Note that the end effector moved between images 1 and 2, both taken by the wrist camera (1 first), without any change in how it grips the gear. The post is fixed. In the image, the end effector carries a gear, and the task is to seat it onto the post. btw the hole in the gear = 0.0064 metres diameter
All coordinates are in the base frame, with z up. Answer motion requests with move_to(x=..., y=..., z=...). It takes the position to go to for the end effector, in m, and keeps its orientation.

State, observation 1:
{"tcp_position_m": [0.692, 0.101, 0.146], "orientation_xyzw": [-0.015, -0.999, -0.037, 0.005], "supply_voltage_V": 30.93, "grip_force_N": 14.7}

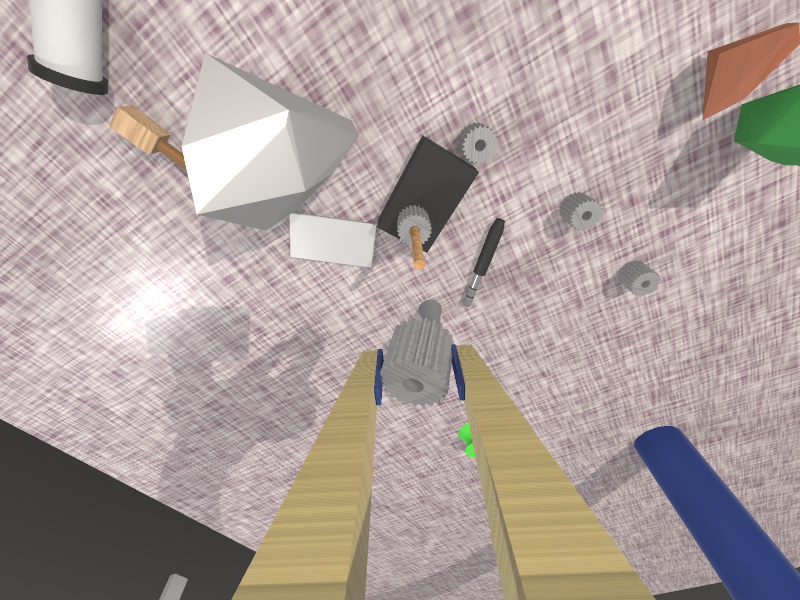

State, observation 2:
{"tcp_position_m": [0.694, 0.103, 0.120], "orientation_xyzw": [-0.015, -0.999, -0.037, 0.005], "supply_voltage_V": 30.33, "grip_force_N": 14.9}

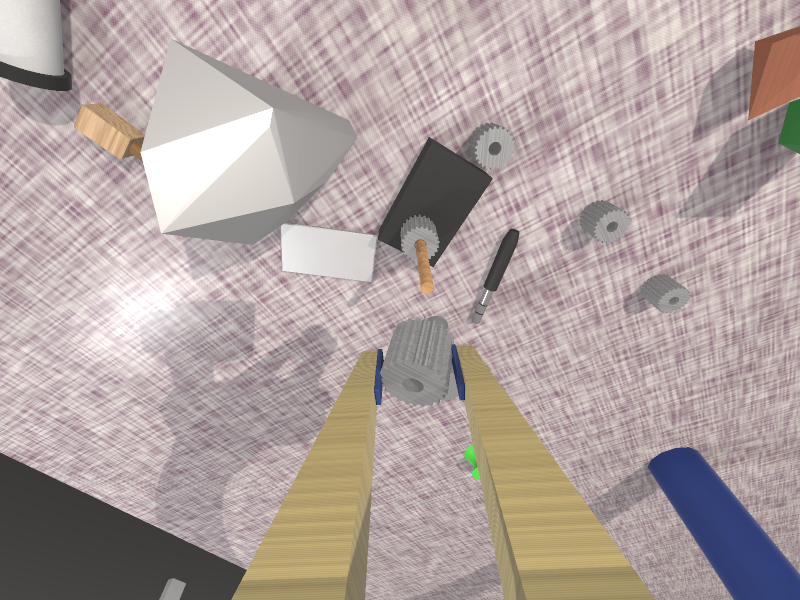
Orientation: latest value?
[-0.015, -0.999, -0.037, 0.005]
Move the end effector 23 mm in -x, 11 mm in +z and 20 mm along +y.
move_to(x=0.671, y=0.123, z=0.131)
